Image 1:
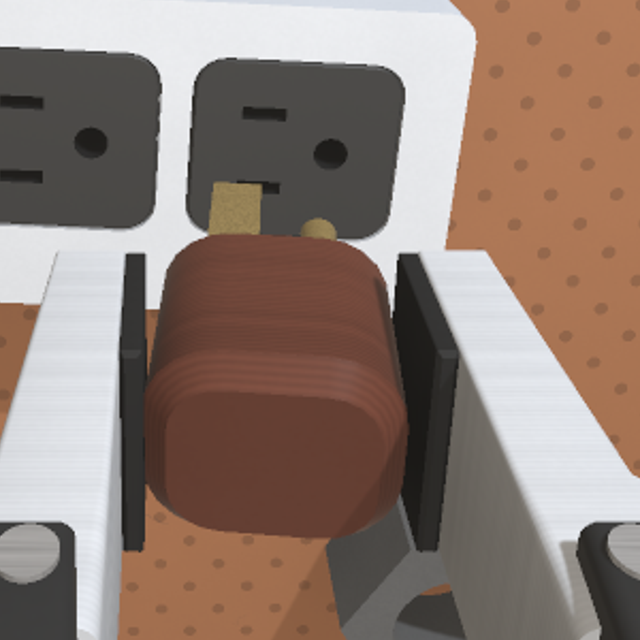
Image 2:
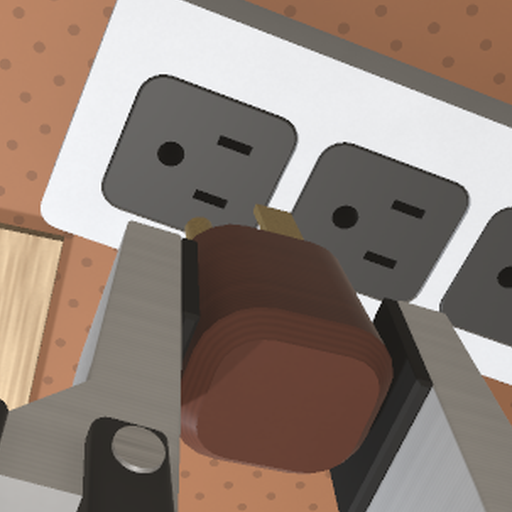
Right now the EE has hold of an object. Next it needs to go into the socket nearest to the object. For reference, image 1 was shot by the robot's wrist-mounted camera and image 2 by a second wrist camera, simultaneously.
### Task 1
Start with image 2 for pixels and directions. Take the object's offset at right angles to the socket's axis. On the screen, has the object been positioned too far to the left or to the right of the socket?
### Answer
It has been positioned too far to the right.
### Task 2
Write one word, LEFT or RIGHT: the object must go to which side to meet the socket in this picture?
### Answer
LEFT
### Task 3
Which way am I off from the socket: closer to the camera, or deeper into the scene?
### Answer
Deeper into the scene.
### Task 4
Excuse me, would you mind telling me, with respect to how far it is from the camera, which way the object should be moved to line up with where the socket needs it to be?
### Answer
Nearer the camera
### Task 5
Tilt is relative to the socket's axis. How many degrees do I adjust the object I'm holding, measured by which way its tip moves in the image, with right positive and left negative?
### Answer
7°
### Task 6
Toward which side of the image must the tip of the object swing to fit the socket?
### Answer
Right
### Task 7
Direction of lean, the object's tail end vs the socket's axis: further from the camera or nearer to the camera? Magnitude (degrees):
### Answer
1° nearer
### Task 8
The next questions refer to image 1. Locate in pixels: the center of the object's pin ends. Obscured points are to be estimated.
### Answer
[274, 229]
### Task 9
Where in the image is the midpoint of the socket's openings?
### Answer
[293, 152]
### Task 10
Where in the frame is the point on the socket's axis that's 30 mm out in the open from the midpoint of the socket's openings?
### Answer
[320, 249]
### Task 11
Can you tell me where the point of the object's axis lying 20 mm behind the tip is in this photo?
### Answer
[273, 321]
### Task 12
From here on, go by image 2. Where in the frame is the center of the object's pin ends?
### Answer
[230, 235]
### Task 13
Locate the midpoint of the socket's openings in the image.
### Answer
[198, 164]
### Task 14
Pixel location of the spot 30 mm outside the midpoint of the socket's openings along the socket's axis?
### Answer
[200, 243]
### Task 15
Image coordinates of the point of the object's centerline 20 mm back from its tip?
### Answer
[252, 302]
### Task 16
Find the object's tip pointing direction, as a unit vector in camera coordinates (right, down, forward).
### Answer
[-0.11, -0.33, 0.94]
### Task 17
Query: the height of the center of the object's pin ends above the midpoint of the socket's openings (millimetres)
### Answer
24.7
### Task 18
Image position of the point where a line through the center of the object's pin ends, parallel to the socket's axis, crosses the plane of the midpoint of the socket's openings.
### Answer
[224, 171]
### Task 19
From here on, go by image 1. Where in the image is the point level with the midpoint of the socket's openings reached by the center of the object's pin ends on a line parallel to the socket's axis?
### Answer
[258, 153]
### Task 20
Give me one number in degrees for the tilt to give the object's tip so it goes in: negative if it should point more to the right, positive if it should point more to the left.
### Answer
+7°
